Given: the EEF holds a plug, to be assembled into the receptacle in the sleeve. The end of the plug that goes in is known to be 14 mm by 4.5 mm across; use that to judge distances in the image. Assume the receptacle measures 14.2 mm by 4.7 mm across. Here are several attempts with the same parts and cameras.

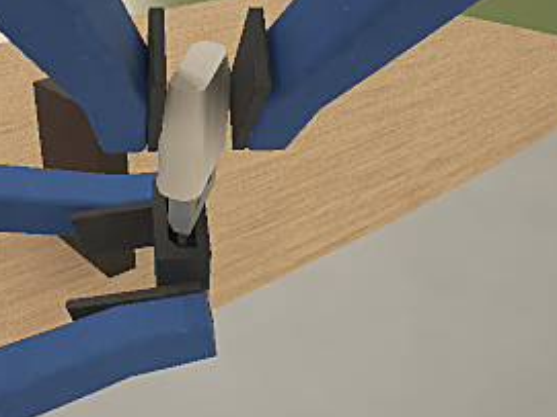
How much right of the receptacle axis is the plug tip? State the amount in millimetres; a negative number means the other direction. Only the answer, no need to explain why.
2
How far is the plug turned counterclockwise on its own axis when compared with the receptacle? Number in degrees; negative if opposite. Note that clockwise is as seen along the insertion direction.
-23
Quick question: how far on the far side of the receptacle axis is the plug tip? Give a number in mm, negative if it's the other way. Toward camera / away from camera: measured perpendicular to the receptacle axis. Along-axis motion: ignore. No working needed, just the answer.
1
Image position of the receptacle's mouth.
(180, 216)
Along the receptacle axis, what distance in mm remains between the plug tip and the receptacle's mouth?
2 mm

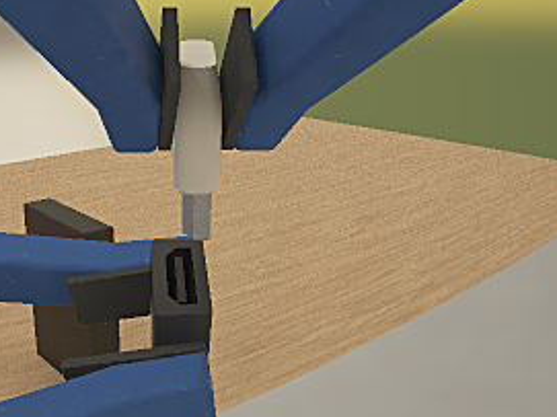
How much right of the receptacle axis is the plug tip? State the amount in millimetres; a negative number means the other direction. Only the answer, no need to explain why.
2
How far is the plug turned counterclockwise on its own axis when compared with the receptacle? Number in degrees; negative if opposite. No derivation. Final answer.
-4
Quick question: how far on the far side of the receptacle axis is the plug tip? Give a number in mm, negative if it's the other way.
4
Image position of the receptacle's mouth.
(180, 275)
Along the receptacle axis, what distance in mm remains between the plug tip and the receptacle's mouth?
9 mm

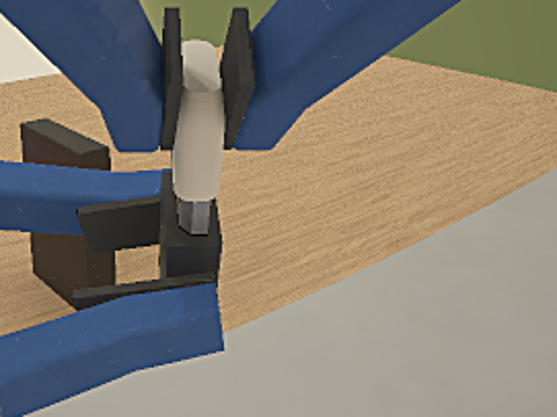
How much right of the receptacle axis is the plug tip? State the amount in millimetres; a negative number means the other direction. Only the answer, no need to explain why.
0
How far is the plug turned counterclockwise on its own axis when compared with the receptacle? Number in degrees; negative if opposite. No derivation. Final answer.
0
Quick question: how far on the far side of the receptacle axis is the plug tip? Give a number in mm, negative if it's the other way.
0
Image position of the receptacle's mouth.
(190, 206)
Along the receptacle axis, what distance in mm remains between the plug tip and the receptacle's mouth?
0 mm

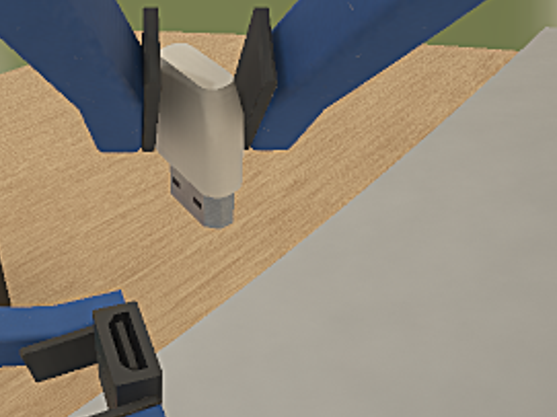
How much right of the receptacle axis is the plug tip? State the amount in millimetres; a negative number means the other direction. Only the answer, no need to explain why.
13
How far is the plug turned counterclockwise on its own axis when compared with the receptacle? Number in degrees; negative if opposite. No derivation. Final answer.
16
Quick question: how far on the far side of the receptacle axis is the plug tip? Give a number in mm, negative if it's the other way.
8
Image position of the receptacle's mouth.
(126, 341)
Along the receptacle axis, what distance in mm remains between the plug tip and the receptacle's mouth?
29 mm

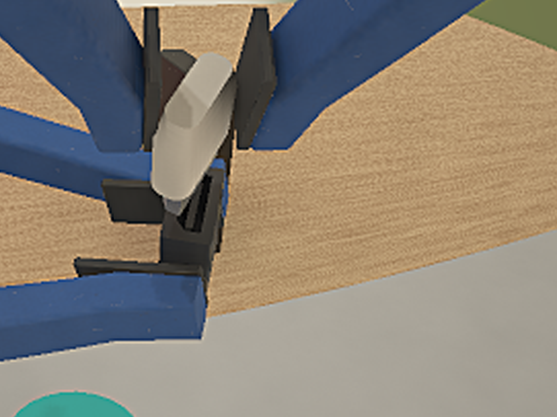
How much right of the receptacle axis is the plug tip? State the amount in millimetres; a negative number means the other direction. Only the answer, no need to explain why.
-2
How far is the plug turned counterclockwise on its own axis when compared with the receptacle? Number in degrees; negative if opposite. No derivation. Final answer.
-18
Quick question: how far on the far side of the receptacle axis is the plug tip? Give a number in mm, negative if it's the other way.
0
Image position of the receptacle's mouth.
(194, 201)
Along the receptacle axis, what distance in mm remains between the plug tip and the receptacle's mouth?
5 mm

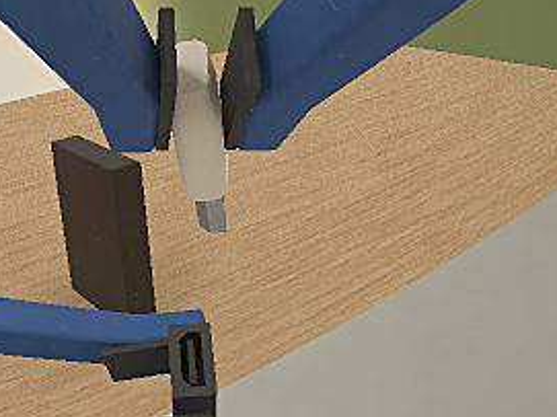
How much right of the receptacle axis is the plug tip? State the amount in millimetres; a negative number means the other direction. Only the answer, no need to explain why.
4
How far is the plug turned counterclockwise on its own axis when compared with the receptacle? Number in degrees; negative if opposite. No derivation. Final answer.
-4
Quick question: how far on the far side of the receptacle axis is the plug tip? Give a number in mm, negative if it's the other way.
3
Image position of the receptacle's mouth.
(191, 358)
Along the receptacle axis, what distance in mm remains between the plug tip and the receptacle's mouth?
42 mm

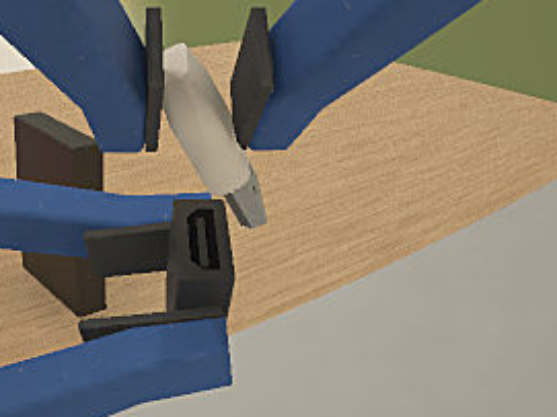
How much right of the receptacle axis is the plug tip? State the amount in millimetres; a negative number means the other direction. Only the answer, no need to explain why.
7
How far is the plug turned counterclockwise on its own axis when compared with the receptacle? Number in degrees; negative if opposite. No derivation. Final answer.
1
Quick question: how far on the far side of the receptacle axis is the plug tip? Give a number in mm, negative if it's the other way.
5
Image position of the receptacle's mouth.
(202, 238)
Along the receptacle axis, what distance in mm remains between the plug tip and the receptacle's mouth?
5 mm
